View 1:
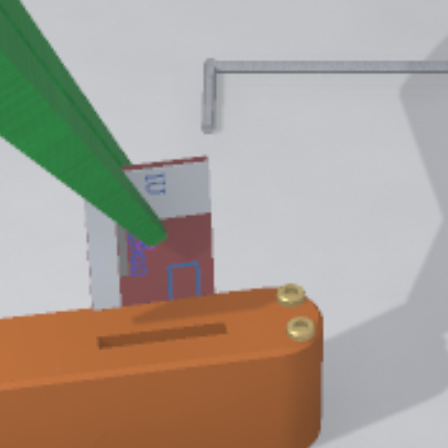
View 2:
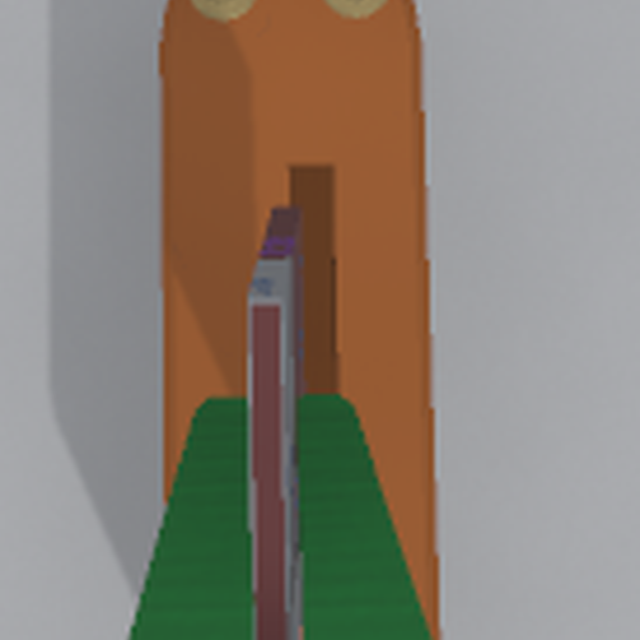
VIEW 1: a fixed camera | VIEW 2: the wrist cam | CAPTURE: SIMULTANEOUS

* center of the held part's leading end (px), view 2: [290, 372]
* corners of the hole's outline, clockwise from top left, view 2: [288, 165], [332, 164], [341, 502], [295, 502]
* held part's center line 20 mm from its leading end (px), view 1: [148, 217]
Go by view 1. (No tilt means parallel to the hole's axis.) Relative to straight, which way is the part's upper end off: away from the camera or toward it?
Its upper end is off away from the camera.
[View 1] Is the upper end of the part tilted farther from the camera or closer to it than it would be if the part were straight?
farther
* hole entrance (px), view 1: [162, 335]
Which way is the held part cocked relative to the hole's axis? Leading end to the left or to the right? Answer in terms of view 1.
right
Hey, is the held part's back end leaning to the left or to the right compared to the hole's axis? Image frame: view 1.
left
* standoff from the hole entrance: 7.7 mm
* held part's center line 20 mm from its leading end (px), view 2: [278, 454]
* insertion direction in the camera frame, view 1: [-0.02, 0.86, 0.50]
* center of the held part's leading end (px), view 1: [153, 299]
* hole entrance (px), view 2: [314, 331]
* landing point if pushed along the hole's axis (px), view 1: [154, 330]
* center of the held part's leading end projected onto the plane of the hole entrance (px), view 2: [290, 350]
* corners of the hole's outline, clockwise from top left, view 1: [96, 337], [224, 322], [227, 333], [99, 349]
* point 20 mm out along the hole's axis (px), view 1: [160, 255]
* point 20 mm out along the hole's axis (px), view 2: [317, 393]
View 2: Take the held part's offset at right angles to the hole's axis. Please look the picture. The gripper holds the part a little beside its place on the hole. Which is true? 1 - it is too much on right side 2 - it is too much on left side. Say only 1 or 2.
2
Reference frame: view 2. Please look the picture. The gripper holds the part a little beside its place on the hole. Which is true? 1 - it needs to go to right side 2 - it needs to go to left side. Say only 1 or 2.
1
